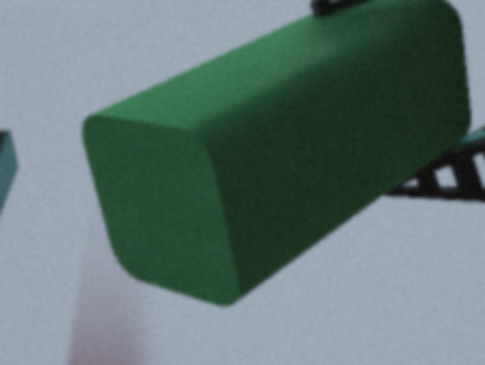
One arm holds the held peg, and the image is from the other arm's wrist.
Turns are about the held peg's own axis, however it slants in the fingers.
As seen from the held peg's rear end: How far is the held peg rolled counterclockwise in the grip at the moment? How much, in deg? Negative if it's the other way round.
14
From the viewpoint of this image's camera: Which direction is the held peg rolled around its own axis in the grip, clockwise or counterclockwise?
Clockwise
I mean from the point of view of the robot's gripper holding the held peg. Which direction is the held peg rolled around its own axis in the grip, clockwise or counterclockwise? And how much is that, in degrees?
14° counterclockwise
